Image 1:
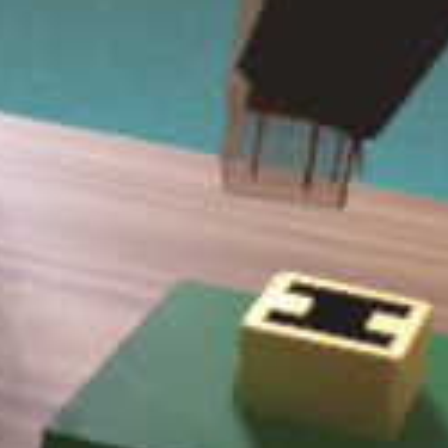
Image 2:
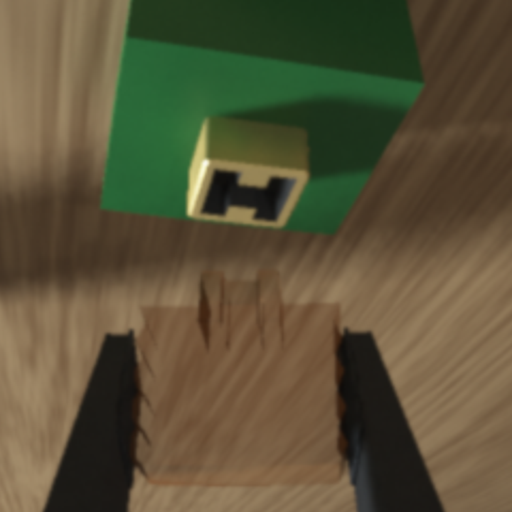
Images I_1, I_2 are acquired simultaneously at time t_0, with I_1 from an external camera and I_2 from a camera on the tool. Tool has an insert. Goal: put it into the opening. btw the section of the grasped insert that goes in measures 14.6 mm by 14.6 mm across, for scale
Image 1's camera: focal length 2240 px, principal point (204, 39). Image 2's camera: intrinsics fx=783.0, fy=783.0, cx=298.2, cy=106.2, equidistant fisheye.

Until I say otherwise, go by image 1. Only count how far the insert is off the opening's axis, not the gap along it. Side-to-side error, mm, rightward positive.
-9.3 mm

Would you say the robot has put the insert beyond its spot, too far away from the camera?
Yes

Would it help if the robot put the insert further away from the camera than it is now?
No
